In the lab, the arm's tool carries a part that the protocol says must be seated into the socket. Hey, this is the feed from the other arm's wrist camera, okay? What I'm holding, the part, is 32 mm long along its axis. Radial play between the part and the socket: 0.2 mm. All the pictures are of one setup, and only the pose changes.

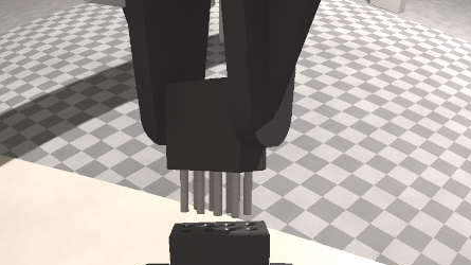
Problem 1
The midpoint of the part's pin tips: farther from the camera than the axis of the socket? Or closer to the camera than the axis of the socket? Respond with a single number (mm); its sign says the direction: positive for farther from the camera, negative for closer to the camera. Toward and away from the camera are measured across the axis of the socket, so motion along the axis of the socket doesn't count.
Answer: 2.4
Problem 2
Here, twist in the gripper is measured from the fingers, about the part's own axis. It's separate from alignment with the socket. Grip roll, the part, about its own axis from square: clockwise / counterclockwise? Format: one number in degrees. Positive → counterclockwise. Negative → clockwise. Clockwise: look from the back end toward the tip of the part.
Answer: 0
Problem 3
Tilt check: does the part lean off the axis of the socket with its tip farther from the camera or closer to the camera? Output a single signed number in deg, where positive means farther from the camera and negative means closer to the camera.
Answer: -3

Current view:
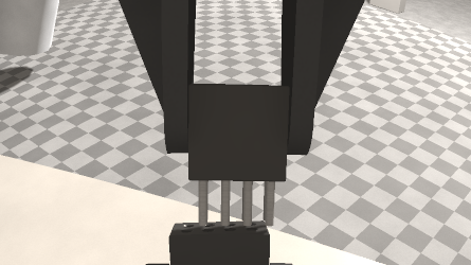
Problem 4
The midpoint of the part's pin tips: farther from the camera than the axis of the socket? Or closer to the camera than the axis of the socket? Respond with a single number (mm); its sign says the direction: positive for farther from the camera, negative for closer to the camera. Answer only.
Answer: -1.7
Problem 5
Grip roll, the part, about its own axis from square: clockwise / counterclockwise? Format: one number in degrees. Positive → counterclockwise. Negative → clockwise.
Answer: 0
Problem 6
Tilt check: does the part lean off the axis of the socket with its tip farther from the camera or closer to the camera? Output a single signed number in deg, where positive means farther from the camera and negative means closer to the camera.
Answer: 0

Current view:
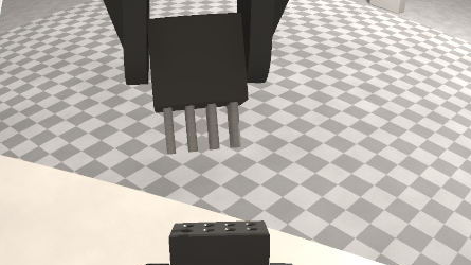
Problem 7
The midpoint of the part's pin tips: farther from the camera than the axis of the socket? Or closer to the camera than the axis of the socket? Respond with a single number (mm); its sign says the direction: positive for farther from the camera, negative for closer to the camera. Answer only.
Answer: 2.3
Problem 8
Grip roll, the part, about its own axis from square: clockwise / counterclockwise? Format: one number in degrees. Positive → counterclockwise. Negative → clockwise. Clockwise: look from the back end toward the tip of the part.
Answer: 0
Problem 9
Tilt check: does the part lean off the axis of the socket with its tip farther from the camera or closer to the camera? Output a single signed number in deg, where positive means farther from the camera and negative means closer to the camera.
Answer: -5

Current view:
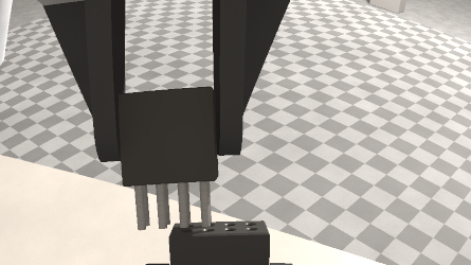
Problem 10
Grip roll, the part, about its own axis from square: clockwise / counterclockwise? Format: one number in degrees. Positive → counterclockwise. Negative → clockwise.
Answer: -7
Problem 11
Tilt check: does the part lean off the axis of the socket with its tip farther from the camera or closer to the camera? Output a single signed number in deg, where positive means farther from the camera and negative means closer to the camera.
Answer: -3
